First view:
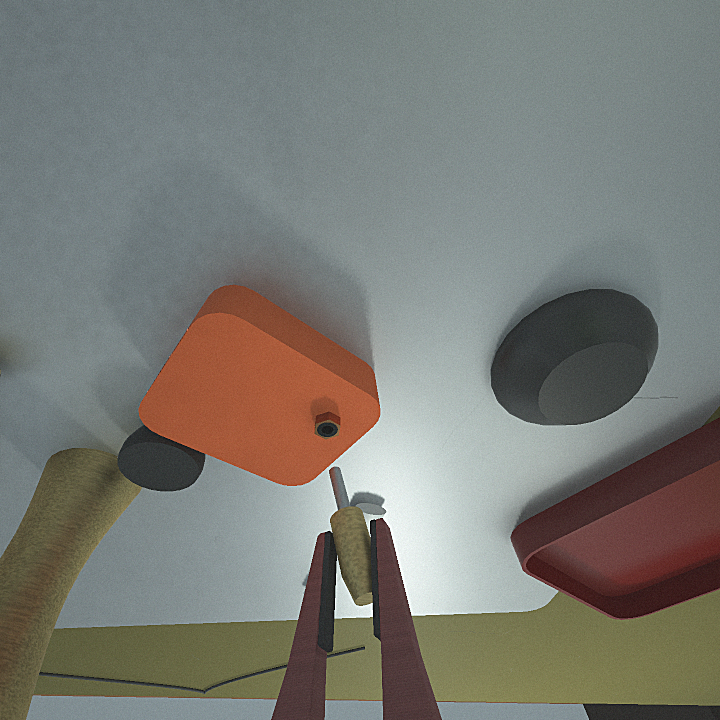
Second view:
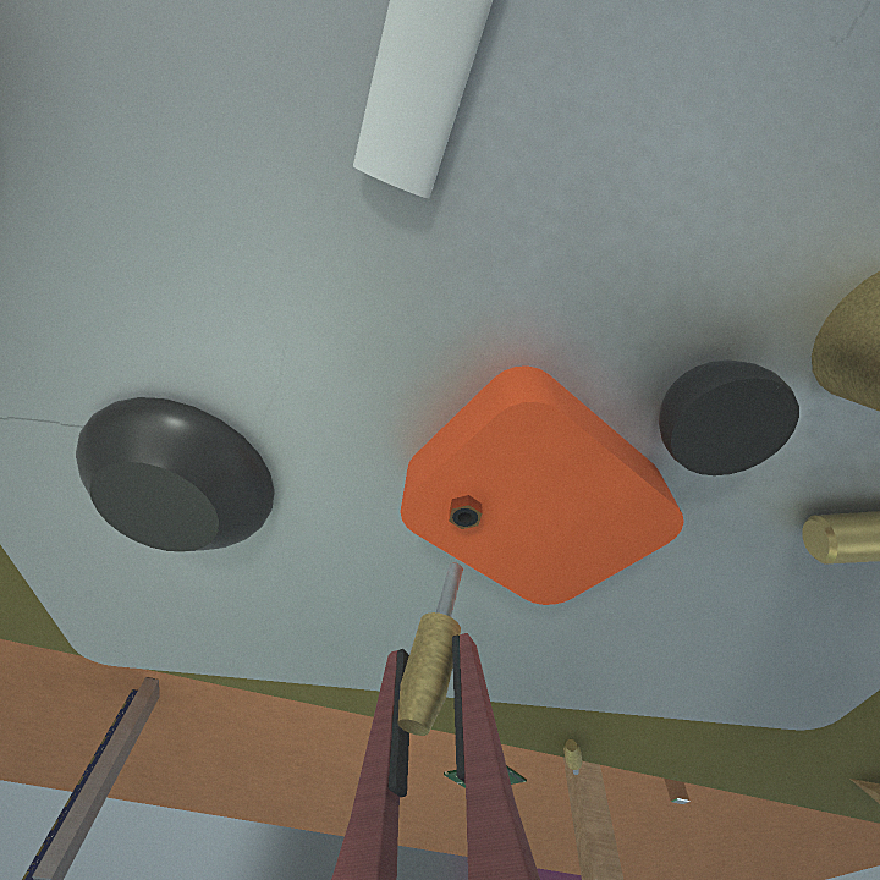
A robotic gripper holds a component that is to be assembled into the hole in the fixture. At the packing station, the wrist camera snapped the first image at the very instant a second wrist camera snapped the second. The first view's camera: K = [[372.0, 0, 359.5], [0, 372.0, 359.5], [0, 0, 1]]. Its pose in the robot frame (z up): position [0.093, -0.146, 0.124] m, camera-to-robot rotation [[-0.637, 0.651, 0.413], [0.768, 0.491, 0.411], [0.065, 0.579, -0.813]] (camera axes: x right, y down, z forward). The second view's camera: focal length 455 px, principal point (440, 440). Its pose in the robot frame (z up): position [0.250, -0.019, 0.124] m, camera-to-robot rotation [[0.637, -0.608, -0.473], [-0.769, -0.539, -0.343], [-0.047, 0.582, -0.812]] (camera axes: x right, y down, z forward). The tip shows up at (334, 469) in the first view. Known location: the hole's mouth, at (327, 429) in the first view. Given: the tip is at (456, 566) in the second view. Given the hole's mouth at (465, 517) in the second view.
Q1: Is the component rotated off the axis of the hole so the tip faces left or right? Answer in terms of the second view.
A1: Right
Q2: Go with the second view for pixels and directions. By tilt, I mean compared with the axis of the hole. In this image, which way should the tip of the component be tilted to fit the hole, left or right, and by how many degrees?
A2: Left, 11 degrees
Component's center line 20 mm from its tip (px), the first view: (348, 523)
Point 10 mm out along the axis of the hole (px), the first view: (327, 450)
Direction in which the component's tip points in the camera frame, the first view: [-0.26, -0.56, 0.79]
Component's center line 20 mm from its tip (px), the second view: (438, 633)
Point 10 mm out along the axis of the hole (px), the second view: (465, 542)
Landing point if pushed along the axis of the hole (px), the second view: (457, 517)
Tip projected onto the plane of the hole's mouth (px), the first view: (333, 429)
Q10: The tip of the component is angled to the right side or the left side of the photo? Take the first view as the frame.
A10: It is angled to the left side.
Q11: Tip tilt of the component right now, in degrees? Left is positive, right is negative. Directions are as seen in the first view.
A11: +11°
